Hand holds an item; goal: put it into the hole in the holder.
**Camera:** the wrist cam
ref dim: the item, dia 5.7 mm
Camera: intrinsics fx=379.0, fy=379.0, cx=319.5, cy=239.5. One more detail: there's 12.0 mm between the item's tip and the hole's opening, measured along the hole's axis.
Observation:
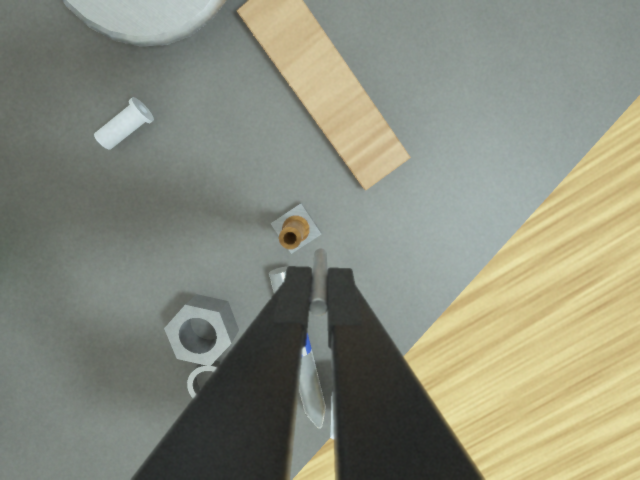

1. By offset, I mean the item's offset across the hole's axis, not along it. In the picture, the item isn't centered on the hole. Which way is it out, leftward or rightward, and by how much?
Rightward, 14.7 mm
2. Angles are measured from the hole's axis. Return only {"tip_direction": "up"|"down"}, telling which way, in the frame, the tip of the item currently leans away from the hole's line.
{"tip_direction": "up"}
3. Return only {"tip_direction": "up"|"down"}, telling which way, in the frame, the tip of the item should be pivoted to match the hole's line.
{"tip_direction": "down"}
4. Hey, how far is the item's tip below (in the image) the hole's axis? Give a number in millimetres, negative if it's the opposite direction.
+4.7
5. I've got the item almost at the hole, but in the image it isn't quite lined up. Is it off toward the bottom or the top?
bottom
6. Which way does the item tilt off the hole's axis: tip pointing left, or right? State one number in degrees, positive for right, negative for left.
-2
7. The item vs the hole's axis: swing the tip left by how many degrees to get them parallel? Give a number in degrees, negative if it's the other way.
-2
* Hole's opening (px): x=290, y=238
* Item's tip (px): x=320, y=254
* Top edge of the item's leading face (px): x=320, y=248
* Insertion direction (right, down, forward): [0.04, -0.20, 0.98]
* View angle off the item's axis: 17 degrees
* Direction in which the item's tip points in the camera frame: [0.01, -0.26, 0.97]
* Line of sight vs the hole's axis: 13 degrees
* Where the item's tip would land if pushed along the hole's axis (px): x=321, y=248
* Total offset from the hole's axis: 15.4 mm
